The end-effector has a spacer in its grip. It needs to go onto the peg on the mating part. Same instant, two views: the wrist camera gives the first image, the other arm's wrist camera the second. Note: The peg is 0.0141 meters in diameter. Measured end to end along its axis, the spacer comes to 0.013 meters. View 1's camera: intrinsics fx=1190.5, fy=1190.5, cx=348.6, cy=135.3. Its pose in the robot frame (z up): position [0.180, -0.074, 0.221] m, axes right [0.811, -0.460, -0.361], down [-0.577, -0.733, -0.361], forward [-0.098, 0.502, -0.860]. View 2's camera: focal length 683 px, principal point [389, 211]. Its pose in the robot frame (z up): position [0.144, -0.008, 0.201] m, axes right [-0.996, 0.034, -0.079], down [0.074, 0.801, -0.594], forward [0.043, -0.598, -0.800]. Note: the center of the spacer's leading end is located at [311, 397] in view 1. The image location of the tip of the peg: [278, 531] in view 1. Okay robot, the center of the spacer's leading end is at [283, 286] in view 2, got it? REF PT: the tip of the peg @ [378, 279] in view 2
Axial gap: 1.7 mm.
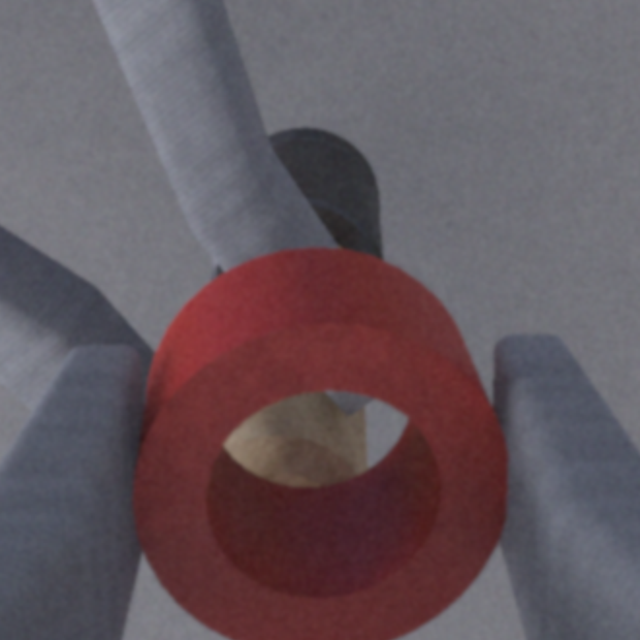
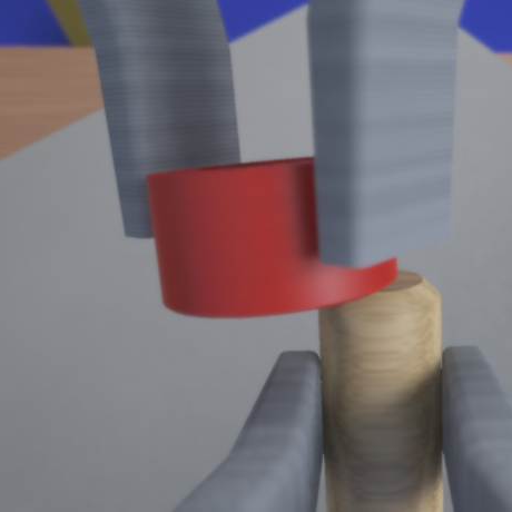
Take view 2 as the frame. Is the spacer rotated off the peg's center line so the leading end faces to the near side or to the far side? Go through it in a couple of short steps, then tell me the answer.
Leading end at [283, 286]
10 mm back along its center line: [272, 189]
If it were straight, that would be at [278, 189]
The difference has a component of 0.8 px to the far side
At about 1.51 px/mm, that's 0.8 / 1.51 = 0.5 mm
Its rear end leans asin(0.5 / 10) = 3° that way, so its leading end points to the near side
Answer: Near side

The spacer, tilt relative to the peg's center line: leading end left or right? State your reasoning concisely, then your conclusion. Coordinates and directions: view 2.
Leading end at [283, 286]
10 mm back along its center line: [272, 189]
If it were straight, that would be at [278, 189]
The difference has a component of 6.3 px left
At about 10.11 px/mm, that's 6.3 / 10.11 = 0.6 mm
Its rear end leans asin(0.6 / 10) = 3° that way, so its leading end points right
Answer: Right

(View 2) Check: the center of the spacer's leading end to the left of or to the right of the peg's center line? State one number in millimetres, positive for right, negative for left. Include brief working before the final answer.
Leading end at [283, 286], peg at [378, 279]
Gap along the axis ≈ 1.7 mm
Pushed straight on, it lands at [284, 302]
Its miss has a component of 95.0 px left
Scale that way ≈ 9.27 px/mm
Offset = 95.0 / 9.27 = 10.2 mm
Answer: -10.2

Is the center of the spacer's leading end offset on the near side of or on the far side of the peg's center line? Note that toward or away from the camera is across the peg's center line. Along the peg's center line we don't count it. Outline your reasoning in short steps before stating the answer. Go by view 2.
View 2: leading end at [283, 286], peg at [378, 279]
View 1: leading end at [311, 397], peg at [278, 531]
Let g be the gap along the axis, d the offset away from view 2's camera, and s the offset to the right in view 2
s ≈ -10.3 mm
In view 2 it looks -0.4 mm out along the axis: 0.96 g + 0.26 d + 0.02 s = -0.4
In view 1 it looks 1.6 mm across the axis (right is positive): 0.74 d - 0.68 s = 1.6
Solving: g = 1.8 mm, d = -7.3 mm
Answer: Near side

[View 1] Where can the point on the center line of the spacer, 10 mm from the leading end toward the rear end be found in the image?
[321, 474]

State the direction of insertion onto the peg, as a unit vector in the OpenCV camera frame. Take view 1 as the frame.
[-0.01, -0.28, 0.96]

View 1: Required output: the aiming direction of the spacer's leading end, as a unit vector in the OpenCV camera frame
[-0.09, -0.28, 0.96]

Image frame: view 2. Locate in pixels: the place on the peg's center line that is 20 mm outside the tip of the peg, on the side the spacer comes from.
[374, 102]

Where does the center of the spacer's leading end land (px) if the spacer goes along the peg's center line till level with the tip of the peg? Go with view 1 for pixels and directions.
[312, 386]
